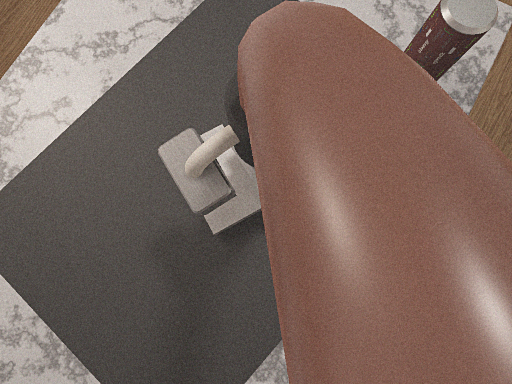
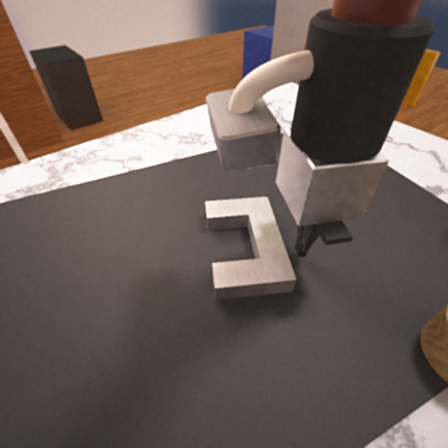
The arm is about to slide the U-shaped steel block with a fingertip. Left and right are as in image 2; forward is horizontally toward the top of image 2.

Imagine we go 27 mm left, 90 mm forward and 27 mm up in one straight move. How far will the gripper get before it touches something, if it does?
All the way
